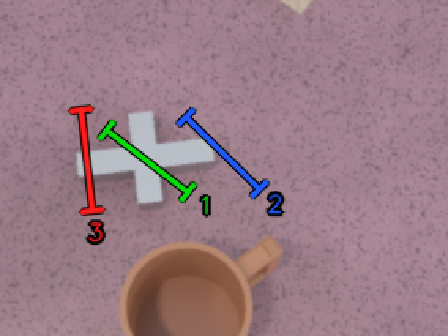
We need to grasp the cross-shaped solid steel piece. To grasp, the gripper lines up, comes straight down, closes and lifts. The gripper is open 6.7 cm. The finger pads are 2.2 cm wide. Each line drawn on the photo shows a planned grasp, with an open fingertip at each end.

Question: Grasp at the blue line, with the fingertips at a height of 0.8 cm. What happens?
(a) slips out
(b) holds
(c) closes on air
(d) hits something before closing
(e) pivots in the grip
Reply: a
